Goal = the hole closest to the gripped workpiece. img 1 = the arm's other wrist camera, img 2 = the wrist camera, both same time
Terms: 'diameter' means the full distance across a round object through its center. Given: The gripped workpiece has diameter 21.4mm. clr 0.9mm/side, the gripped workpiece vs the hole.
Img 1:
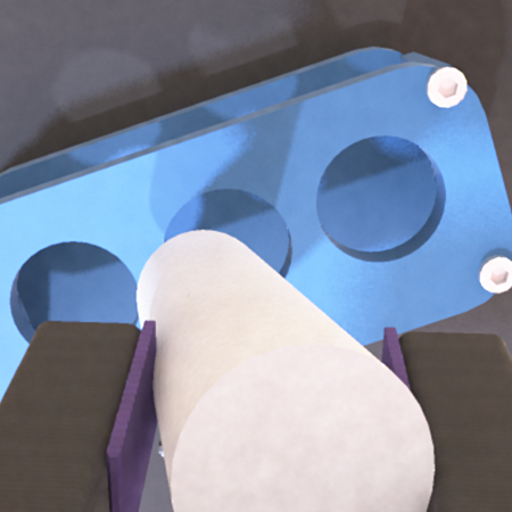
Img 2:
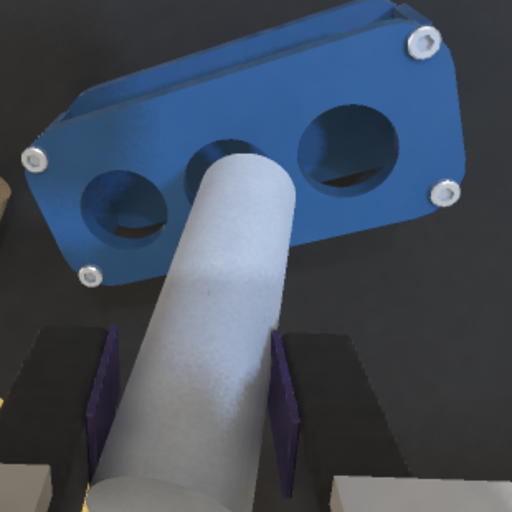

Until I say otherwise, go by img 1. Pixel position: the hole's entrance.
(227, 252)
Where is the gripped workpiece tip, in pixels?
(202, 293)
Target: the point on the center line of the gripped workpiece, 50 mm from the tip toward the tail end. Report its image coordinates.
(251, 380)
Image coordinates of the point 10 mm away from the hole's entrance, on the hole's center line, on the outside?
(229, 270)
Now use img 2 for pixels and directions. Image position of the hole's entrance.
(229, 183)
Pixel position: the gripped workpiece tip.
(247, 192)
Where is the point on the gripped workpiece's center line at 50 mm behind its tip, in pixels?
(204, 364)
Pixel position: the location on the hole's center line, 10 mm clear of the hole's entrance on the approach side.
(227, 201)
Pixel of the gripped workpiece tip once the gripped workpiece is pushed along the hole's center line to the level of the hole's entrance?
(249, 172)
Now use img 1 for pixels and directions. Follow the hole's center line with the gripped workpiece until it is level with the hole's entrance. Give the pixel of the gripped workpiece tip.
(201, 270)
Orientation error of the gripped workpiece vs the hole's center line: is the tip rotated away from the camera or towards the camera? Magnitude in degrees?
Away, 9°
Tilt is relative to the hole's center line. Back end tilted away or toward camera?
toward
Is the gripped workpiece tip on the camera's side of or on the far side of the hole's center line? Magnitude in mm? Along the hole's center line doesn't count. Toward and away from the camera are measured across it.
Far side, 3.1 mm
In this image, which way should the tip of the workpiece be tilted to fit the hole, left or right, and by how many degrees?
Right, 7 degrees
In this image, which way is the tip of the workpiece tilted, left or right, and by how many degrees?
Left, 7 degrees
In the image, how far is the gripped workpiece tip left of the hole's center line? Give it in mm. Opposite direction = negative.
4.8
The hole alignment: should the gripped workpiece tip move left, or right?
Right
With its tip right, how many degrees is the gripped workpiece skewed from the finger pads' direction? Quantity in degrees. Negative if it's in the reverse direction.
-11
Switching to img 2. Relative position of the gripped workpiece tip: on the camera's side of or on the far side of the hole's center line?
Camera's side
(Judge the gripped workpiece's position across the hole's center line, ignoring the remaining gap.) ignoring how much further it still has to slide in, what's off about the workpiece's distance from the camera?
it's too close
